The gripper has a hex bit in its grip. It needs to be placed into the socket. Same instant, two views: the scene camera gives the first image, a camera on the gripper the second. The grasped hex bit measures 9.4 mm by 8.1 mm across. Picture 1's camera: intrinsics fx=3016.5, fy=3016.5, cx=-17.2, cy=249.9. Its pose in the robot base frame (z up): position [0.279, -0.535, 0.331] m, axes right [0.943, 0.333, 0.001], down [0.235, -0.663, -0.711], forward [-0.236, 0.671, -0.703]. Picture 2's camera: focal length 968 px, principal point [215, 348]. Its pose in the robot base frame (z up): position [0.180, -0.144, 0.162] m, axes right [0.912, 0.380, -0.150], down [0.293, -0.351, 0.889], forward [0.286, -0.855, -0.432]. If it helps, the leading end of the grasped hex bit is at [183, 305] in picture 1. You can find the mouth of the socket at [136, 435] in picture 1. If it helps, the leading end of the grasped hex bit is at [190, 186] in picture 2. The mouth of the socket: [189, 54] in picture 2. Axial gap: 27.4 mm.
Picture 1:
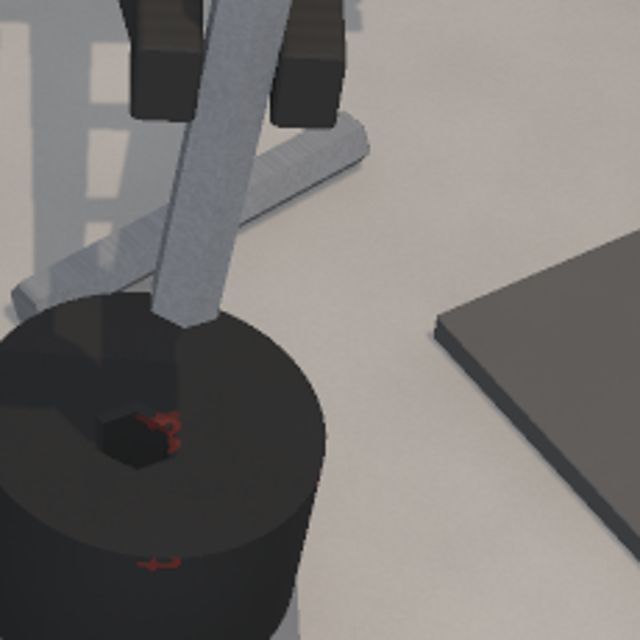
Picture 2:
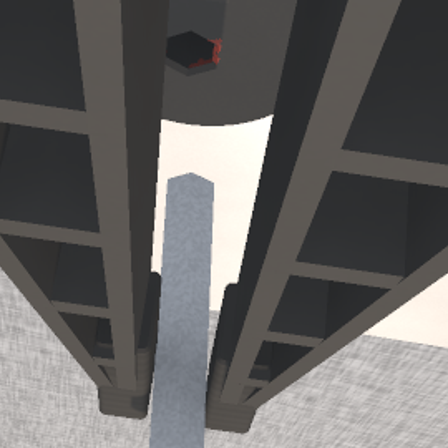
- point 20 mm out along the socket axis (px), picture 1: [154, 330]
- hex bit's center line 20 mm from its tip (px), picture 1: [210, 183]
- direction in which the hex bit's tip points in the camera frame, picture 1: [-0.12, 0.74, 0.66]
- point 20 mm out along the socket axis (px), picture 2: [179, 141]
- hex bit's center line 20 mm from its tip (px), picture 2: [184, 283]
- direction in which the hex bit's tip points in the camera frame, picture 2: [0.03, -0.88, 0.47]
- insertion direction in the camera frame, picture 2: [0.08, -0.90, 0.43]
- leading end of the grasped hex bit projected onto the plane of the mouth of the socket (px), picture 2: [203, 65]
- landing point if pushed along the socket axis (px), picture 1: [157, 451]
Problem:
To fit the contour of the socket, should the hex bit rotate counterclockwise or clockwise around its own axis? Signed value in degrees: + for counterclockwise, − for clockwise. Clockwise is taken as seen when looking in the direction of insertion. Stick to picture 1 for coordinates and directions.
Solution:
0
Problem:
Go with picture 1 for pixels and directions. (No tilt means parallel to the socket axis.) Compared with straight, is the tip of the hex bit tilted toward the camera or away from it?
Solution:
The tip is tilted 3° toward the camera.
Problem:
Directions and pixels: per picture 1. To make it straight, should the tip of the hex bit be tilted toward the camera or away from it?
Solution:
The tip should be tilted 3° away from the camera.
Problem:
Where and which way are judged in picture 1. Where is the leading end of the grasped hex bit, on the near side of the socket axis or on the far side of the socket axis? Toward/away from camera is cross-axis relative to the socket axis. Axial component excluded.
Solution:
near side
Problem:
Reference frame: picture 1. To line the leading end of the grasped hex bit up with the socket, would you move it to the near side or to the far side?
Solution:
far side
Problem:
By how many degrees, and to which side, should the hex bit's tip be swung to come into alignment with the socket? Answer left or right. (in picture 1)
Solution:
2 degrees, right
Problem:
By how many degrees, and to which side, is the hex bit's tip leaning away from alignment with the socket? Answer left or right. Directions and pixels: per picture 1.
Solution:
2 degrees, left
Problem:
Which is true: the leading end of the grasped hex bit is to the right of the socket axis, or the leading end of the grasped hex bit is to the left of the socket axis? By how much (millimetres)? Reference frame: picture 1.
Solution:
3.0 mm right
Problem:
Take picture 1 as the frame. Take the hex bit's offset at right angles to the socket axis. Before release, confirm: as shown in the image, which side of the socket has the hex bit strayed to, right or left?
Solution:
Right
